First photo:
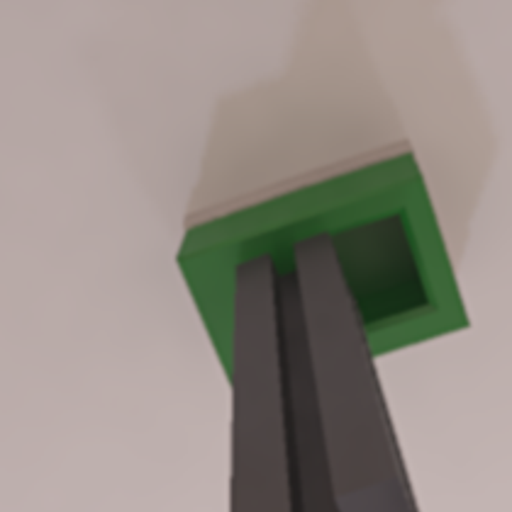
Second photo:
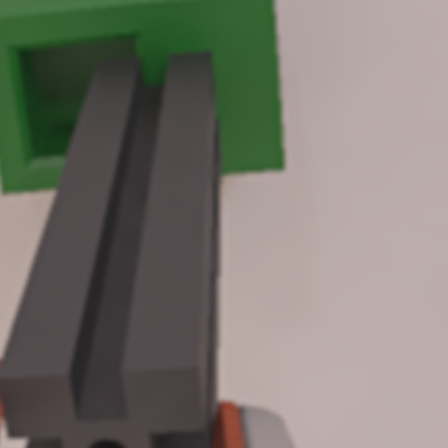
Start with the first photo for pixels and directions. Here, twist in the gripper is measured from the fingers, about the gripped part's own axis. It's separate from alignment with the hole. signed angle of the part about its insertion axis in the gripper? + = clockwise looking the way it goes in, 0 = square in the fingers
-20°
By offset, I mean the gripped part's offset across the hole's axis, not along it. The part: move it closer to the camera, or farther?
Closer
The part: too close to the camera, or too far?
Too far
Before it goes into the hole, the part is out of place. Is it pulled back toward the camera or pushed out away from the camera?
Pushed out
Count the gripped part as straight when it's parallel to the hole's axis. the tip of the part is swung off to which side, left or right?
left
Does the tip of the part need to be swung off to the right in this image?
Yes.
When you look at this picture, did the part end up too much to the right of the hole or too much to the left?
left
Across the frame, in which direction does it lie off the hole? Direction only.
left
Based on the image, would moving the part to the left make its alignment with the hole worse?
Yes
